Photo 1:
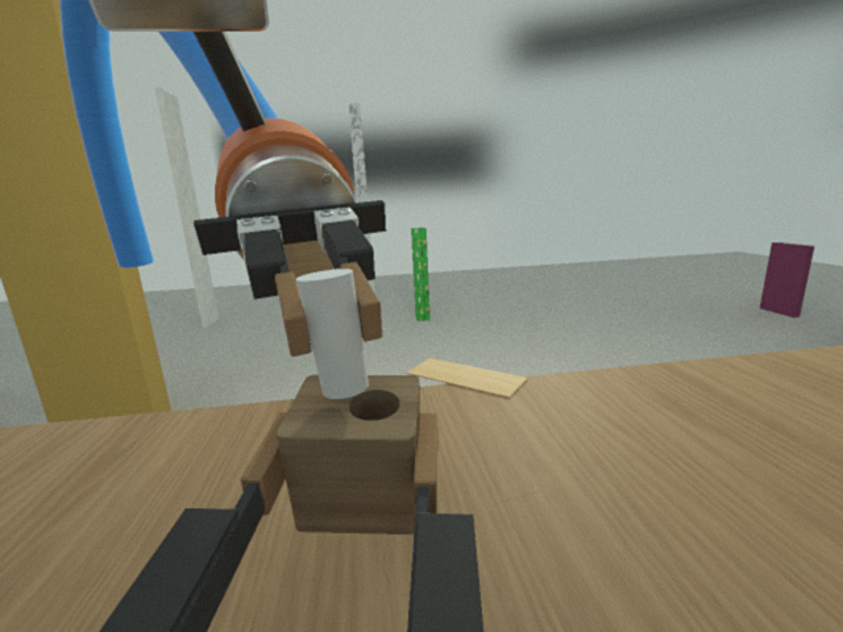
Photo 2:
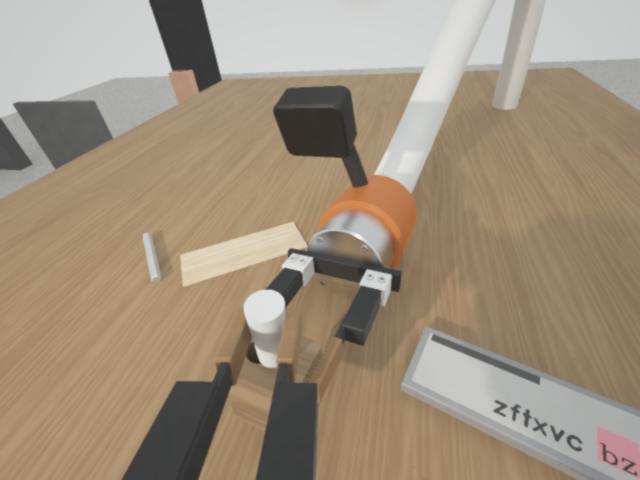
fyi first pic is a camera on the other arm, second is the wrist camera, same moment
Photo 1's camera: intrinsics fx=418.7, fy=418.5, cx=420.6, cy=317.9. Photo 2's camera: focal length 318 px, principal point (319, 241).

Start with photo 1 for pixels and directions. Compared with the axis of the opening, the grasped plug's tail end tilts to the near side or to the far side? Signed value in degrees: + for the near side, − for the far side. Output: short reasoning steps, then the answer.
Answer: Tip at (345, 388)
30 mm back along its center line: (328, 297)
If it were straight, that would be at (335, 301)
The difference has a component of 6.2 px to the far side
At about 1.25 px/mm, that's 6.2 / 1.25 = 5.0 mm
Its tail end leans asin(5.0 / 30) = 10° that way, so its tip points to the near side
Answer: -10

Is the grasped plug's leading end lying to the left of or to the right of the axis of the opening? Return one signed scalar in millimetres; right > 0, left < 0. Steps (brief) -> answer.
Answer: Tip at (345, 388), opening at (374, 404)
Gap along the axis ≈ 4.6 mm
Pushed straight in, it lands at (347, 399)
Its miss has a component of 26.8 px left
Scale that way ≈ 3.16 px/mm
Offset = 26.8 / 3.16 = 8.5 mm
Answer: -8.5

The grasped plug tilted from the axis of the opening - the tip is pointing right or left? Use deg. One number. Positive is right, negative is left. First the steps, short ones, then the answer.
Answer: Tip at (345, 388)
30 mm back along its center line: (328, 297)
If it were straight, that would be at (335, 301)
The difference has a component of 7.4 px left
At about 3.47 px/mm, that's 7.4 / 3.47 = 2.1 mm
Its tail end leans asin(2.1 / 30) = 4° that way, so its tip points right
Answer: 4

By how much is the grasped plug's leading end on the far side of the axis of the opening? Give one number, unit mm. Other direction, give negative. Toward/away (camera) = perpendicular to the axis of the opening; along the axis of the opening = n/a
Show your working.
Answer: Photo 1: tip at (345, 388), opening at (374, 404)
Photo 2: tip at (273, 353), opening at (261, 350)
Let g be the gap along the axis, d the offset away from photo 1's camera, and s the offset to the right in photo 1
s ≈ -8.5 mm
In photo 1 it looks 6.0 mm out along the axis: 0.81 g + 0.59 d + 0.02 s = 6.0
In photo 2 it looks -2.8 mm out along the axis: 0.67 g - 0.64 d + 0.36 s = -2.8
Solving: g = 4.5 mm, d = 4.3 mm
Answer: 4.3

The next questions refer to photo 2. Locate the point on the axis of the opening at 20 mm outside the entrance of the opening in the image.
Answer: (255, 321)

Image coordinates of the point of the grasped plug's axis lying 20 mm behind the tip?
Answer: (269, 329)

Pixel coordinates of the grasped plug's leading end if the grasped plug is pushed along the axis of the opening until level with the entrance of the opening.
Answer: (274, 359)

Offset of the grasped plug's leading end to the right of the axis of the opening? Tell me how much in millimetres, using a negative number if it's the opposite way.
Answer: 5.4

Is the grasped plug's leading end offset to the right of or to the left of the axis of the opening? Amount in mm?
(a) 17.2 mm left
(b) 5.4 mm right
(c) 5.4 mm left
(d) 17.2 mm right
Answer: b
